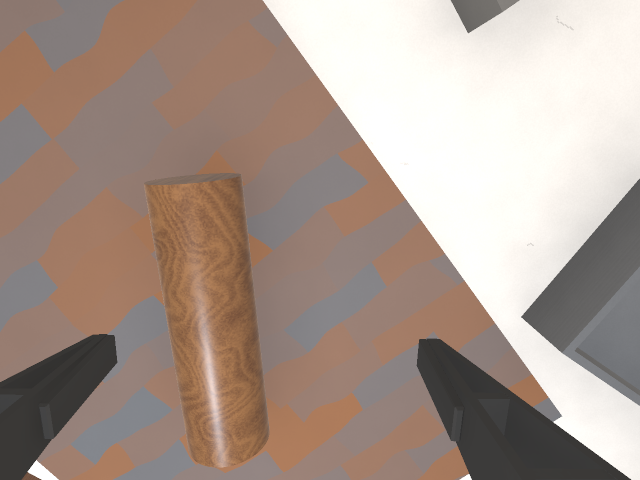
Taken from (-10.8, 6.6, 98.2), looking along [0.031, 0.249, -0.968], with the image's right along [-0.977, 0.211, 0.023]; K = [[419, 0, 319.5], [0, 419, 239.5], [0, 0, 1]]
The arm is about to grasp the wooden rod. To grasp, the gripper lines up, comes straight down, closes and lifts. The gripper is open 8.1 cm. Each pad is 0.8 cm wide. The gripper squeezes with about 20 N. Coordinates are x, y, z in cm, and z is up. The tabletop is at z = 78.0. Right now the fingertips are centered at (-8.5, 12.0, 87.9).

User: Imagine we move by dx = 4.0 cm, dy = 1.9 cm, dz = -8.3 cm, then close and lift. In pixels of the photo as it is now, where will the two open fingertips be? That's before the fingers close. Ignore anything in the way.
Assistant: (128, 313) and (299, 315)

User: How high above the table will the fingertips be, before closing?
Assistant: 1.6 cm

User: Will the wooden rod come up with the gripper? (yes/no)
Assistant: yes
